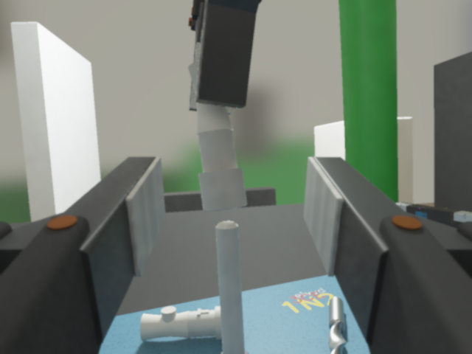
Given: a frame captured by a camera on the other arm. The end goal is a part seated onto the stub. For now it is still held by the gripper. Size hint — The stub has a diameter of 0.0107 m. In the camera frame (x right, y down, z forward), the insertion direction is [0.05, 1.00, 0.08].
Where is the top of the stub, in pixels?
(226, 222)
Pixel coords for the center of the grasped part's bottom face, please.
(225, 207)
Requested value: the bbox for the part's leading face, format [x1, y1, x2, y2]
[203, 204, 247, 211]
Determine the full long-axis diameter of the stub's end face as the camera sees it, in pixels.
15 px
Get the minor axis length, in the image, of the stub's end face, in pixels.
3 px
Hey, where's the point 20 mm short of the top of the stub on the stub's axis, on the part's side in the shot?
(224, 180)
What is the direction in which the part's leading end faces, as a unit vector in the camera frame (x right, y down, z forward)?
[0.13, 0.99, 0.01]
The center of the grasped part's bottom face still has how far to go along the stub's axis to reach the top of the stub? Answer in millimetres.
7 mm
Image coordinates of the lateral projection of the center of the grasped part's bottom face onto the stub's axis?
(225, 207)
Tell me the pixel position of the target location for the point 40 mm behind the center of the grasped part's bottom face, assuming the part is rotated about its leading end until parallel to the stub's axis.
(220, 121)
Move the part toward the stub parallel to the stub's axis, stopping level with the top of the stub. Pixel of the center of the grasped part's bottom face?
(226, 222)
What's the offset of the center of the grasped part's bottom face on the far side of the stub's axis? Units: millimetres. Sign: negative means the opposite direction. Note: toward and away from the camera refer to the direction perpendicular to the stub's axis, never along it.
0
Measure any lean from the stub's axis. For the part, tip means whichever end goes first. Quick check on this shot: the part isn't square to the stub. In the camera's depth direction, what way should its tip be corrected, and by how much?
Away from the camera, 4°
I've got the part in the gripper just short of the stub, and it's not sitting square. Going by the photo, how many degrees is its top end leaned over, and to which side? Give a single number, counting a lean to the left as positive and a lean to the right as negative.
5°
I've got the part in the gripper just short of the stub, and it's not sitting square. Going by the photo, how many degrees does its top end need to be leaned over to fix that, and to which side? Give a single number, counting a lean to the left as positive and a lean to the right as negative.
-5°
